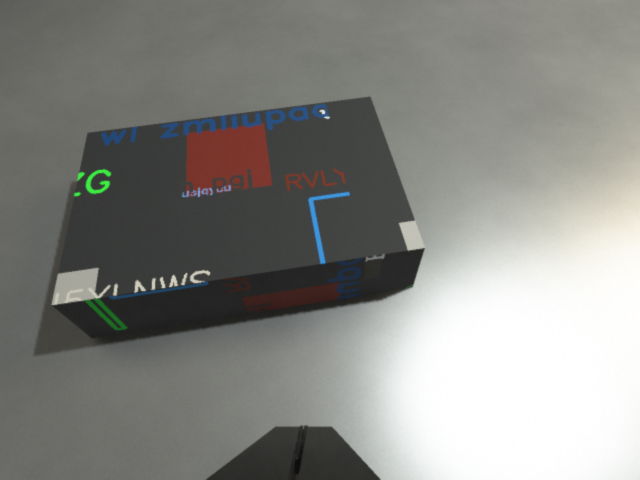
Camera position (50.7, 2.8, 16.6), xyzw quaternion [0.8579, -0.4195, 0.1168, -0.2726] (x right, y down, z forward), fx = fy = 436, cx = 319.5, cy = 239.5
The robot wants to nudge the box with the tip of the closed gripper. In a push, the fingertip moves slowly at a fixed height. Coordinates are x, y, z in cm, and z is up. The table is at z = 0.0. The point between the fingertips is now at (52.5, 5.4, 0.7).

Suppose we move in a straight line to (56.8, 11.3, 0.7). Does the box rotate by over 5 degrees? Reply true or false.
false

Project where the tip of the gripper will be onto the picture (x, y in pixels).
(263, 256)
